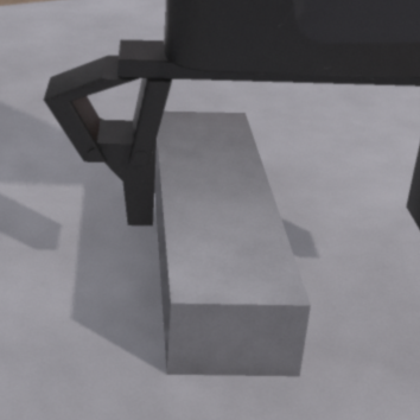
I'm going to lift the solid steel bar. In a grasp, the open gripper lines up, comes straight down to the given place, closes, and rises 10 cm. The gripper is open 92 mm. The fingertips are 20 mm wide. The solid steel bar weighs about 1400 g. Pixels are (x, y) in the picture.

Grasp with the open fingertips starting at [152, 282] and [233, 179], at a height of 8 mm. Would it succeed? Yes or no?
No
